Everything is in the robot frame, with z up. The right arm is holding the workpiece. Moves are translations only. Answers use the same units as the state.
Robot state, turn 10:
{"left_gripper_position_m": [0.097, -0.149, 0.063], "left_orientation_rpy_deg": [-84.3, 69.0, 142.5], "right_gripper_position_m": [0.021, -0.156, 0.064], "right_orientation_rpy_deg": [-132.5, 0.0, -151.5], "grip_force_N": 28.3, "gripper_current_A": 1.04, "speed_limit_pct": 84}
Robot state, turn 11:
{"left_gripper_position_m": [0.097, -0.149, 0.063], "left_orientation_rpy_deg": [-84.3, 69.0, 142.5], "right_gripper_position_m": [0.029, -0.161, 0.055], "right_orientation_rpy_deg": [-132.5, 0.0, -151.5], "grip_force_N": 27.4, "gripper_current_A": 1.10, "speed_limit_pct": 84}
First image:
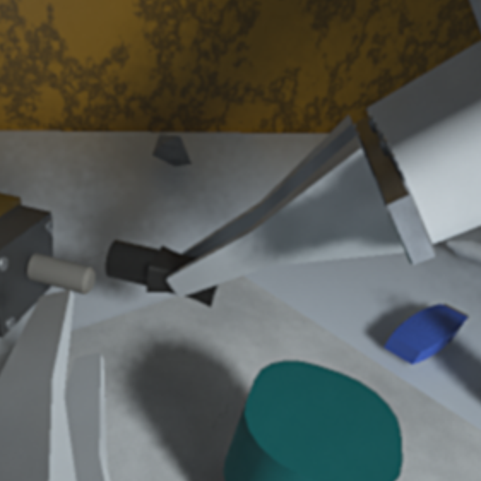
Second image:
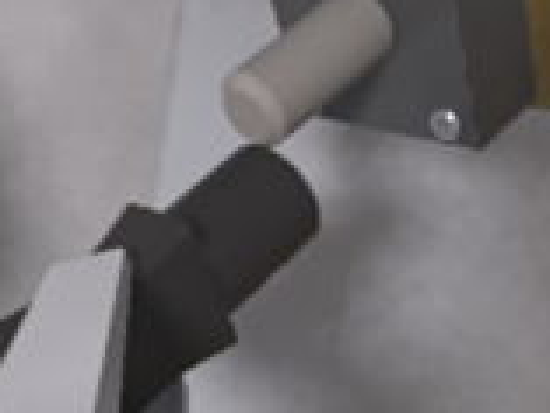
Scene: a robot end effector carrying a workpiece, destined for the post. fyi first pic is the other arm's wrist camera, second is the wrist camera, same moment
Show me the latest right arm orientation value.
[-132.5, 0.0, -151.5]
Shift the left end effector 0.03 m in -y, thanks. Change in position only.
[0.000, -0.030, 0.000]
